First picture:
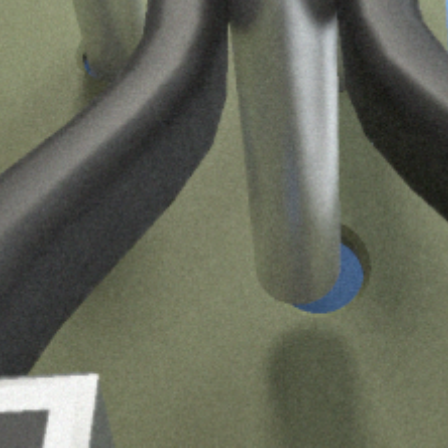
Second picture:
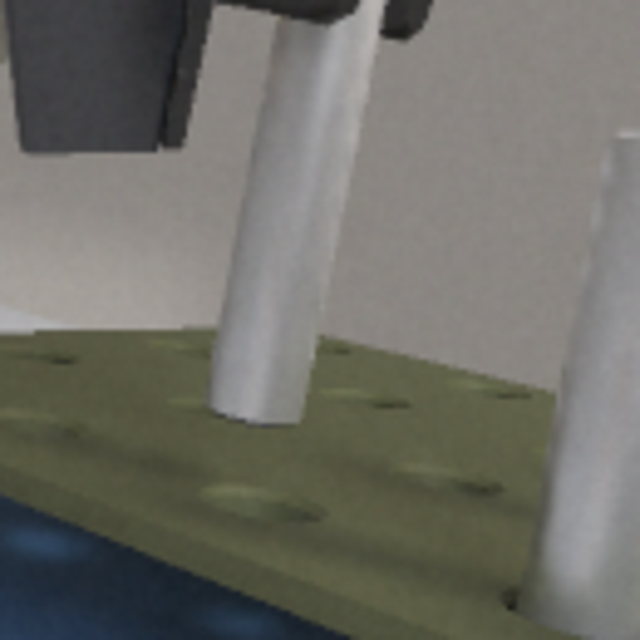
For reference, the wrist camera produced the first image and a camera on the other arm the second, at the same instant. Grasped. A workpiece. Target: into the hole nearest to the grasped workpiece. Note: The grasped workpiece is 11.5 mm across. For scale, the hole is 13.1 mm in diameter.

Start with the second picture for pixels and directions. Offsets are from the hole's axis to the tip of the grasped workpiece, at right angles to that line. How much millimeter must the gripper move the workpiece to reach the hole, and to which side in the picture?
3.0 mm to the right
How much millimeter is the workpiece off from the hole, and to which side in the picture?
3.0 mm to the left
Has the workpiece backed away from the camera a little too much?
Yes
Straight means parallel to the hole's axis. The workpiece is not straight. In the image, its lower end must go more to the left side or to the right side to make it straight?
right
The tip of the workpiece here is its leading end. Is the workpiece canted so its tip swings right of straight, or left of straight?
Left
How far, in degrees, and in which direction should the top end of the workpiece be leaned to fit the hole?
2° to the left
